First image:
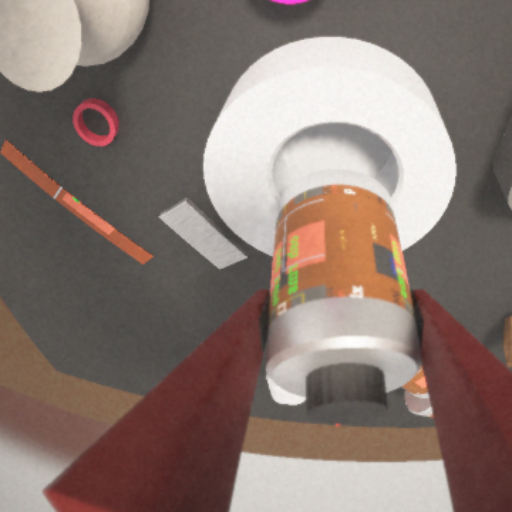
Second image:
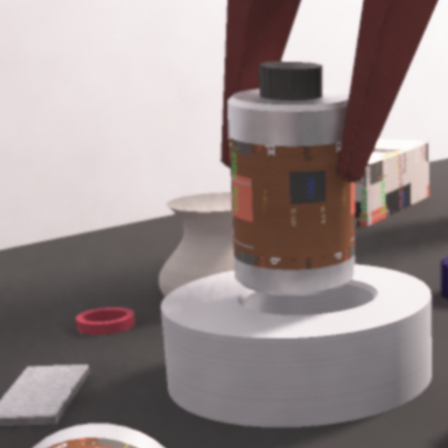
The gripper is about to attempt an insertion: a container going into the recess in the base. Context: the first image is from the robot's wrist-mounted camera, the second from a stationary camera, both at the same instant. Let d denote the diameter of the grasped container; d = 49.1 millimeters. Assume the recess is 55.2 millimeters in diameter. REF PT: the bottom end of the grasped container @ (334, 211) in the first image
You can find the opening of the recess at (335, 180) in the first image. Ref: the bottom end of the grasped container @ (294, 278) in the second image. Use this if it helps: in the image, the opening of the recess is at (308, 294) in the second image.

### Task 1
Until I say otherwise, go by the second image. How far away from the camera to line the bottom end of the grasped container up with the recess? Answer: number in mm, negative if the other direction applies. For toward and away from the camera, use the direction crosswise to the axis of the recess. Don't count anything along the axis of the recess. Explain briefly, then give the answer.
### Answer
The second image: leading end at (294, 278), recess at (308, 294)
The first image: leading end at (334, 211), recess at (335, 180)
Let g be the gap along the axis, d the offset away from the second image's camera, and s the offset to the right in the second image
s ≈ -5.2 mm
In the second image it looks 7.0 mm out along the axis: 0.96 g + 0.27 d = 7.0
In the first image it looks 12.9 mm out along the axis: 0.63 g - 0.64 d - 0.45 s = 12.9
Solving: g = 9.3 mm, d = -7.3 mm
Final answer: 7.3
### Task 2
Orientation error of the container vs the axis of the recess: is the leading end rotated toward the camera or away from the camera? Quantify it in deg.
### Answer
Away, 3°
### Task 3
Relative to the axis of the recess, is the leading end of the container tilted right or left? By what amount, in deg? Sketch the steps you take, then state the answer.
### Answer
Leading end at (294, 278)
50 mm back along its center line: (292, 158)
If it were straight, that would be at (288, 157)
The difference has a component of 3.9 px right
At about 2.54 px/mm, that's 3.9 / 2.54 = 1.5 mm
Its rear end leans asin(1.5 / 50) = 2° that way, so its leading end points left
Final answer: Left, 2°
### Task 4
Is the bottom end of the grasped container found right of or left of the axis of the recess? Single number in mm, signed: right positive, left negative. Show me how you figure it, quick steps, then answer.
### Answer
Leading end at (294, 278), recess at (308, 294)
Gap along the axis ≈ 9.4 mm
Pushed straight in, it lands at (295, 300)
Its miss has a component of 12.7 px left
Scale that way ≈ 2.41 px/mm
Offset = 12.7 / 2.41 = 5.3 mm
Final answer: -5.3
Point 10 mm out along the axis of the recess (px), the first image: (335, 196)
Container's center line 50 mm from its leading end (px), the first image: (340, 312)
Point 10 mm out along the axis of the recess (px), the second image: (307, 271)
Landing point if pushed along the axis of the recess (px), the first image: (335, 196)
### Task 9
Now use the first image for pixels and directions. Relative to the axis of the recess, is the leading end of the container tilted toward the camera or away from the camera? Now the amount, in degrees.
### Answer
Toward, 1°
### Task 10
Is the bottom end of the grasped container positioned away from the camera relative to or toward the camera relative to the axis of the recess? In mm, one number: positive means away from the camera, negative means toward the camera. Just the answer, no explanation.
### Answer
9.0
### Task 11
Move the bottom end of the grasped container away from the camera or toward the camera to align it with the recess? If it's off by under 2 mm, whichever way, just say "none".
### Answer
Toward
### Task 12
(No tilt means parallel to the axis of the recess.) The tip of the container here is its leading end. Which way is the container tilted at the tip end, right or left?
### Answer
Left
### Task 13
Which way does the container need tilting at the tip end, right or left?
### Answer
Right
